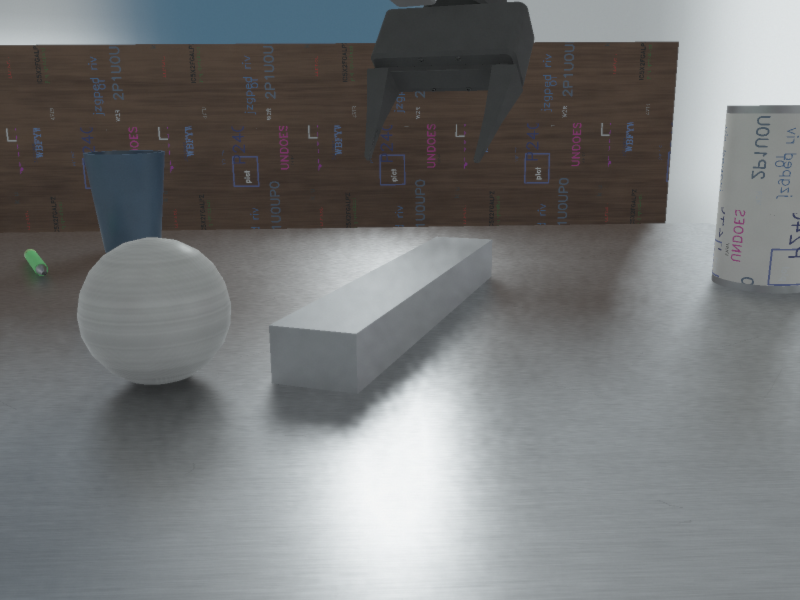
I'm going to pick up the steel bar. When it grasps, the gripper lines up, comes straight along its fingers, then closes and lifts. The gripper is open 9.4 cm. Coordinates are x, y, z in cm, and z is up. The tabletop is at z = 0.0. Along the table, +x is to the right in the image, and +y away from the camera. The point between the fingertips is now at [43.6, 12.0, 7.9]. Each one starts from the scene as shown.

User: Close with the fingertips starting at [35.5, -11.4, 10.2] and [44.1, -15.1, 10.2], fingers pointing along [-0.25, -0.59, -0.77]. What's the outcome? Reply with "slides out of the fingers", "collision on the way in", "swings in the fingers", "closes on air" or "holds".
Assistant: closes on air

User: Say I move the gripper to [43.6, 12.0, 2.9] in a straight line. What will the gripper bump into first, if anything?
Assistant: Nothing

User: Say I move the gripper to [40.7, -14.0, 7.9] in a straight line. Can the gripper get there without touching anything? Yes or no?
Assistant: Yes

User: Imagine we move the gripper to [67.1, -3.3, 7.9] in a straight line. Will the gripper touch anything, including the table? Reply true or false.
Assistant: true

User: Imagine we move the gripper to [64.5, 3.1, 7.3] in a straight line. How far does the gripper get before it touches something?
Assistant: About 19.0 cm
